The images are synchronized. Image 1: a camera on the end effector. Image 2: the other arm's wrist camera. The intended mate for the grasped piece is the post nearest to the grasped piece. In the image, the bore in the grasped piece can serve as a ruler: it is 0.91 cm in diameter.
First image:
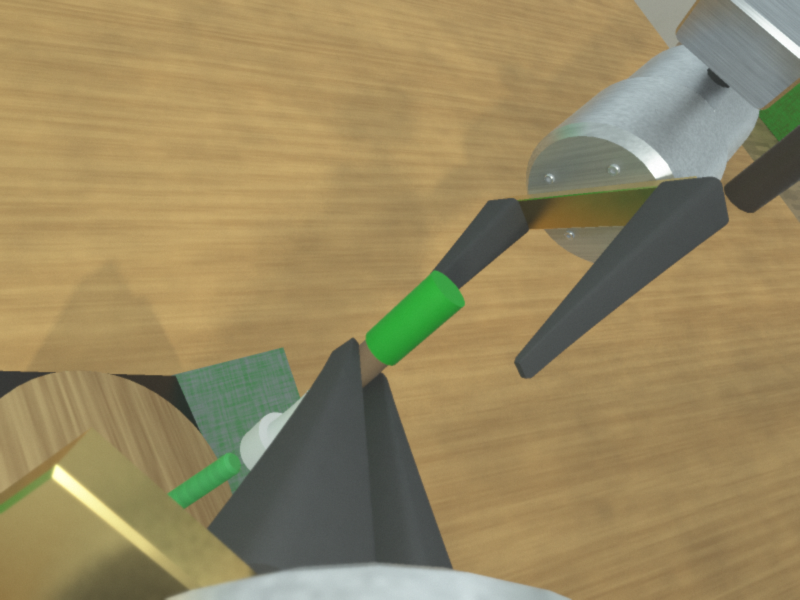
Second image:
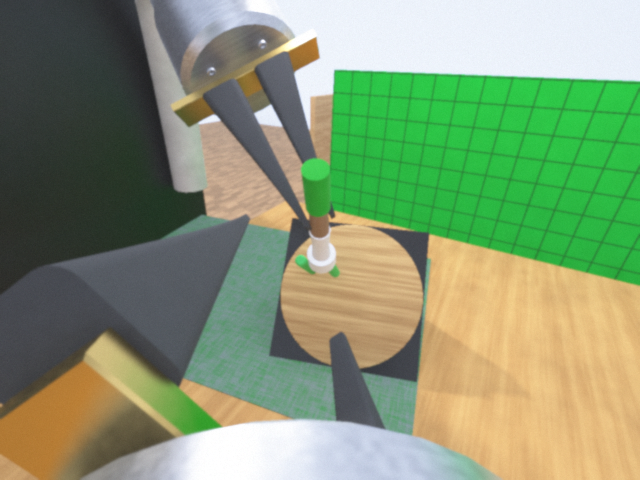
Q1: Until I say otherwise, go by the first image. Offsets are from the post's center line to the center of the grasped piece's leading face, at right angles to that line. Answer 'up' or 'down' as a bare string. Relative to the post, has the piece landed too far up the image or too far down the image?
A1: down

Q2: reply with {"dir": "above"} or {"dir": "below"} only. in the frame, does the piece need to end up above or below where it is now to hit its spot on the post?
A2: {"dir": "above"}

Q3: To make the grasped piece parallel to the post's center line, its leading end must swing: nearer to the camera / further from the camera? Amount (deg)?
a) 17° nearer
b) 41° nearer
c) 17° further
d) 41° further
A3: a

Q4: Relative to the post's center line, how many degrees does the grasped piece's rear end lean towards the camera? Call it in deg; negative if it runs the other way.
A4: 17
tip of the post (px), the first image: (234, 461)
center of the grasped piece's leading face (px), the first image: (263, 453)
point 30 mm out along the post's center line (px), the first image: (298, 418)
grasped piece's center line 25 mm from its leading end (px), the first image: (303, 417)
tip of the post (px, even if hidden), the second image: (328, 263)
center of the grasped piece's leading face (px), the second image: (321, 261)
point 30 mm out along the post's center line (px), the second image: (323, 257)
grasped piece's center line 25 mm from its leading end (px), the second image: (320, 244)
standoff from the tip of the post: 11.6 mm
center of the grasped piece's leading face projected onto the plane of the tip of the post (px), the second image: (323, 263)
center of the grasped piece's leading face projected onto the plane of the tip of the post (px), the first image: (238, 470)

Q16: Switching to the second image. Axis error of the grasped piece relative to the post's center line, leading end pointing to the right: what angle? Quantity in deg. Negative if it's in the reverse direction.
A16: -5

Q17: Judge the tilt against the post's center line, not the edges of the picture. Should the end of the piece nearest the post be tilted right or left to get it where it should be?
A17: right
